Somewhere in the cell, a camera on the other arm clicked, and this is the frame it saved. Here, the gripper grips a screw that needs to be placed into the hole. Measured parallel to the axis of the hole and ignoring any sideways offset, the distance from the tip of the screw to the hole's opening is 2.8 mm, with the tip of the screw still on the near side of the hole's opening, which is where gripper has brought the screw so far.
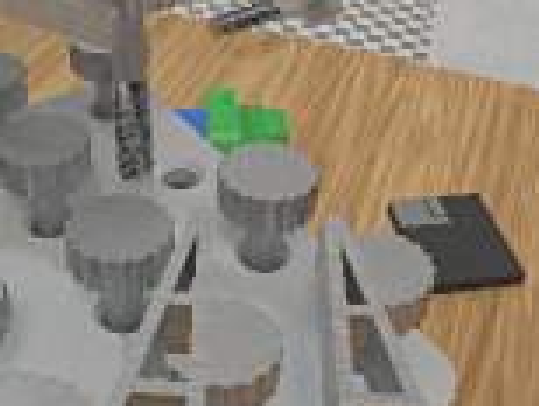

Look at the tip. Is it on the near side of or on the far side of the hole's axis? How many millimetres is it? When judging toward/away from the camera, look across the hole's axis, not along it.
near side, 2.0 mm

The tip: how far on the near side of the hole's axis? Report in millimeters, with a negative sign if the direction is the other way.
2.0

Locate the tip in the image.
(135, 169)

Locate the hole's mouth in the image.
(179, 173)

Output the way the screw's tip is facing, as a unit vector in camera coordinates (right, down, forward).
[0.01, 0.75, 0.66]

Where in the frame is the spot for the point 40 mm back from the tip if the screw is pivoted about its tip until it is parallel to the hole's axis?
(131, 40)

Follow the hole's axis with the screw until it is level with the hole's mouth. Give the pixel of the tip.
(136, 178)
